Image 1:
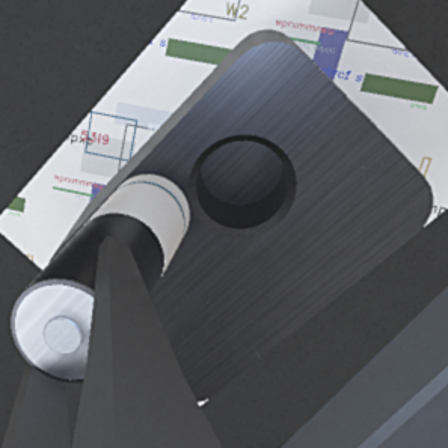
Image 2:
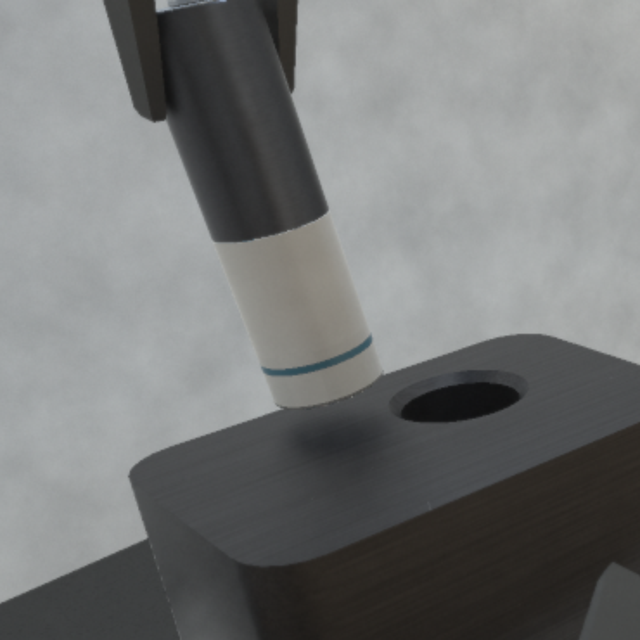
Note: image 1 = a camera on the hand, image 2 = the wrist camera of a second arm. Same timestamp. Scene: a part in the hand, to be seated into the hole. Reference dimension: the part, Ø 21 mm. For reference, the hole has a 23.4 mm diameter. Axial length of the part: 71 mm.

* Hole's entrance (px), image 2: (459, 395)
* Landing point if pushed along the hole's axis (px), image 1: (151, 207)
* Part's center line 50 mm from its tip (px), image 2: (235, 124)
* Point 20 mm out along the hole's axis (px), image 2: (441, 297)
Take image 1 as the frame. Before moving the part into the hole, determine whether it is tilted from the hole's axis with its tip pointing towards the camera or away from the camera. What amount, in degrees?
Towards, 2.5°
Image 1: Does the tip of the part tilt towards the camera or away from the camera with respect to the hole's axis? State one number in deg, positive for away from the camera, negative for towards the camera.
-2.5
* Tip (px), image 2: (330, 387)
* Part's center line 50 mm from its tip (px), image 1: (95, 289)
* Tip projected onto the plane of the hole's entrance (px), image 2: (335, 411)
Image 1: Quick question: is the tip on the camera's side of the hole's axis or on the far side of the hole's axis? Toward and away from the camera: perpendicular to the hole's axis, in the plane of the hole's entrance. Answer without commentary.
Far side
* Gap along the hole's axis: 5 mm
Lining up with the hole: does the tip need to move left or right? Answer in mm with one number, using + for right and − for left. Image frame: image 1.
22
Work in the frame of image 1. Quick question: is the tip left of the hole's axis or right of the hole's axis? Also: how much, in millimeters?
Left, 22 mm
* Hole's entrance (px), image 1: (241, 188)
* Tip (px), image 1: (149, 213)
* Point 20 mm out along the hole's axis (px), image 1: (241, 209)
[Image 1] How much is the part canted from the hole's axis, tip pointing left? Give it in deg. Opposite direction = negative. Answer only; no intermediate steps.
-5.9
